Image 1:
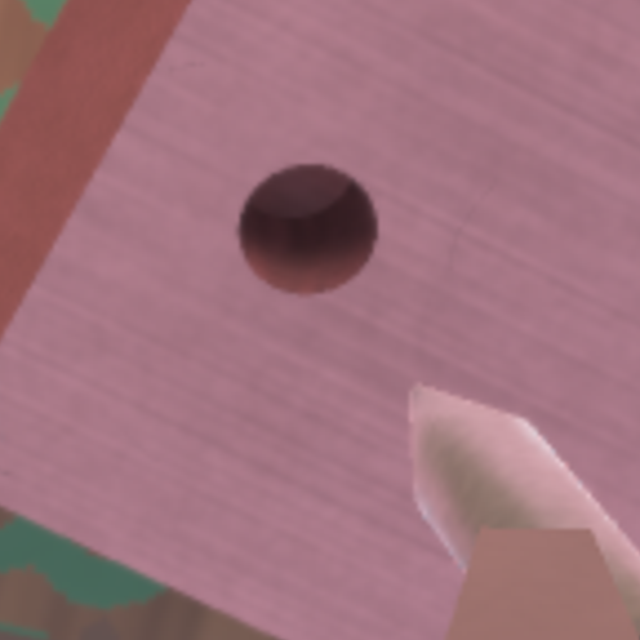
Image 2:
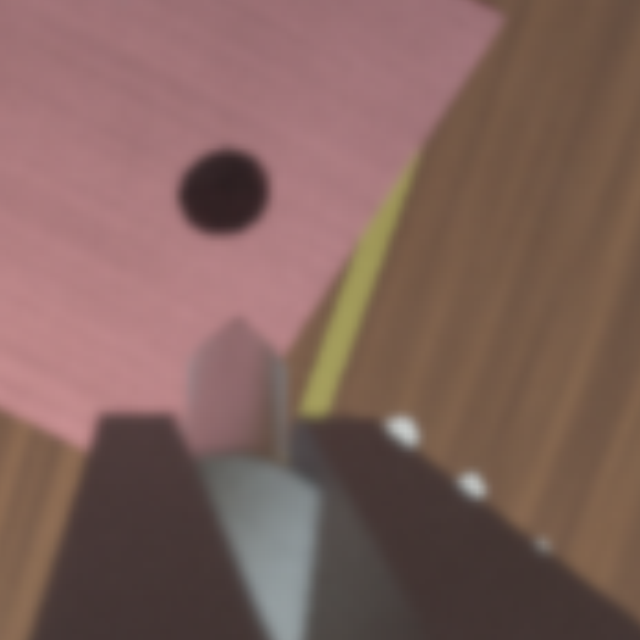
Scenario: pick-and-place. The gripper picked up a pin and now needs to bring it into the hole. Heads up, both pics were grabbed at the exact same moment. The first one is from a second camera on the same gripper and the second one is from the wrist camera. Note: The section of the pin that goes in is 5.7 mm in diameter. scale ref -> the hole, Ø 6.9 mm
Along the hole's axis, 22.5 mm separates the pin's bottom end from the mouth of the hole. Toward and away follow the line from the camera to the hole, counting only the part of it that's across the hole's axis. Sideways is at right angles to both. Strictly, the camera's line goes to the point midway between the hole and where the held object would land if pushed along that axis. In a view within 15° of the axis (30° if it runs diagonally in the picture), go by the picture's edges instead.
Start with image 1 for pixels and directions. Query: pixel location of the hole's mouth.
(307, 230)

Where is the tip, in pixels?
(417, 394)

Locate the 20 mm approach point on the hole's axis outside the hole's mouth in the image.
(342, 386)

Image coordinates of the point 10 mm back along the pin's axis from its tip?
(493, 490)

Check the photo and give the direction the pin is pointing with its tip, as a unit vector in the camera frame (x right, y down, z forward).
[-0.18, -0.38, 0.91]

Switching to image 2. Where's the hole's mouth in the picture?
(224, 193)

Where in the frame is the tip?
(238, 321)

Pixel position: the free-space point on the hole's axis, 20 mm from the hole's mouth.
(278, 296)

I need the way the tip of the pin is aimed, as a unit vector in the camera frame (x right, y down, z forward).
[0.21, -0.36, 0.91]

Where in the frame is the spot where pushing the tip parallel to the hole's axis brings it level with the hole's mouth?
(182, 202)

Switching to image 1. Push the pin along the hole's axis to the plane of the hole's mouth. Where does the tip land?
(369, 216)

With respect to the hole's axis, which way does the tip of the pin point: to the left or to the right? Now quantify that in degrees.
Left, 11°

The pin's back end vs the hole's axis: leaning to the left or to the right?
Right

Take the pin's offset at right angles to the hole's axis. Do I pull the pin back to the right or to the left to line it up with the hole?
left

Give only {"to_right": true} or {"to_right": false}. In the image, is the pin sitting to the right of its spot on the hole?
{"to_right": true}

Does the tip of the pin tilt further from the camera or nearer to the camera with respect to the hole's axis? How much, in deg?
Nearer, 3°

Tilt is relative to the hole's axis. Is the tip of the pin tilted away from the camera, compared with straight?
No
